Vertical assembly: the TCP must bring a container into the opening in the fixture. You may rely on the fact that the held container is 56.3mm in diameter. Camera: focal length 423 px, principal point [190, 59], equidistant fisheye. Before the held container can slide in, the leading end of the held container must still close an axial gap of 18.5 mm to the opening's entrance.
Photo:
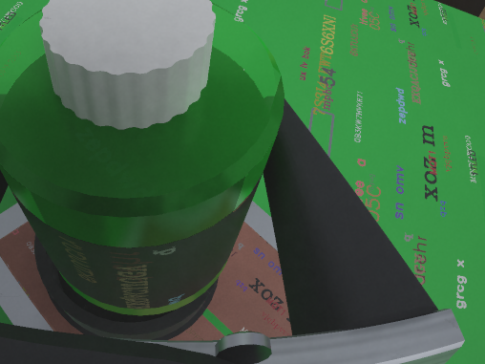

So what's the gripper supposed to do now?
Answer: Tilt the container's top 3° closer to the camera, pivoting on its lower end. Move the container 4 mm left and 2 mm farther from the camera. Then push it straight in.
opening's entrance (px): [128, 241]
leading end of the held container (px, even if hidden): [140, 228]
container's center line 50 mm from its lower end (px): [132, 130]
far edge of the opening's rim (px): [126, 169]
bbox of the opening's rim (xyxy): [46, 169, 211, 322]
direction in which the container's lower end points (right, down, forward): [-0.07, 0.73, 0.68]
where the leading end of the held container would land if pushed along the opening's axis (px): [140, 247]
